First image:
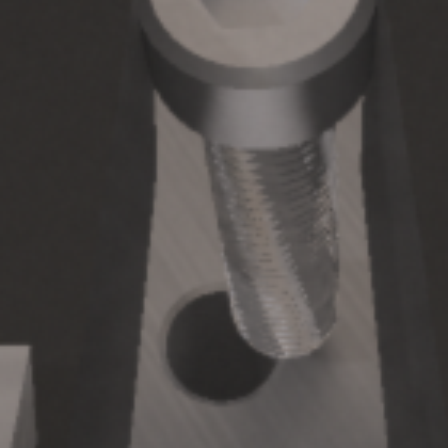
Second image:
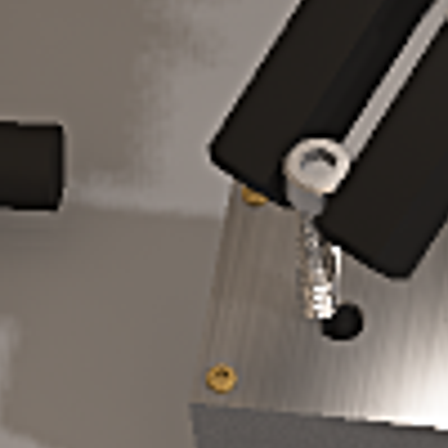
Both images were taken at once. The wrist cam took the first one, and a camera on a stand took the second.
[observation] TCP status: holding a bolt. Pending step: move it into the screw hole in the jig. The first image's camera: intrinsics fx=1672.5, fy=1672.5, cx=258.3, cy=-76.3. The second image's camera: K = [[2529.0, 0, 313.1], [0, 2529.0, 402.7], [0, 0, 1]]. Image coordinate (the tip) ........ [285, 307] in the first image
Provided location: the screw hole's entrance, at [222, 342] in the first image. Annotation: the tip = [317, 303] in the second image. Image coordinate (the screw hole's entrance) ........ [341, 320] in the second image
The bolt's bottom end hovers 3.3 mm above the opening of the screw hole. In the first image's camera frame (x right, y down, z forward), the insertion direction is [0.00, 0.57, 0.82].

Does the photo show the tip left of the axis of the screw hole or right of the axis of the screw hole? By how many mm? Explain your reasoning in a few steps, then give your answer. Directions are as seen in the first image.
Tip at [285, 307], screw hole at [222, 342]
Gap along the axis ≈ 3.3 mm
Pushed straight in, it lands at [285, 324]
Its miss has a component of 62.8 px right
Scale that way ≈ 13.48 px/mm
Offset = 62.8 / 13.48 = 4.7 mm
So: right, 4.7 mm

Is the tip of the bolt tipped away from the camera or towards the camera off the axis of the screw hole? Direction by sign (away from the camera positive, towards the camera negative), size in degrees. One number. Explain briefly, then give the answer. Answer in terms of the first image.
If it were straight, the bolt would be seen about 22° from end-on
It's seen about 21° from end-on
Its back end leans 22 - 21 = 1° towards the camera, so its tip points away from the camera
So: 1

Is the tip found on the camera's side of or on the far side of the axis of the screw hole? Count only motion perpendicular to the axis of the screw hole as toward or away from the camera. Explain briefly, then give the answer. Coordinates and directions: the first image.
The first image: tip at [285, 307], screw hole at [222, 342]
The second image: tip at [317, 303], screw hole at [341, 320]
Let g be the gap along the axis, d the offset away from the first image's camera, and s the offset to the right in the first image
s ≈ 4.7 mm
In the first image it looks 2.2 mm out along the axis: 0.35 g + 0.93 d - 0.05 s = 2.2
In the second image it looks 3.6 mm out along the axis: 0.56 g - 0.61 d + 0.56 s = 3.6
Solving: g = 3.2 mm, d = 1.4 mm
So: far side

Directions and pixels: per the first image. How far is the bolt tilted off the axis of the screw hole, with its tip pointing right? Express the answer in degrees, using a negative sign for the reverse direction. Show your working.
Tip at [285, 307]
30 mm back along its center line: [268, 117]
If it were straight, that would be at [292, 111]
The difference has a component of 24.4 px left
At about 17.24 px/mm, that's 24.4 / 17.24 = 1.4 mm
Its back end leans asin(1.4 / 30) = 3° that way, so its tip points right
So: 3
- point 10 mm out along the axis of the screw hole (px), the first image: [219, 289]
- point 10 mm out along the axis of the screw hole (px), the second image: [339, 291]
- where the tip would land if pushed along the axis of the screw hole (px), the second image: [318, 312]
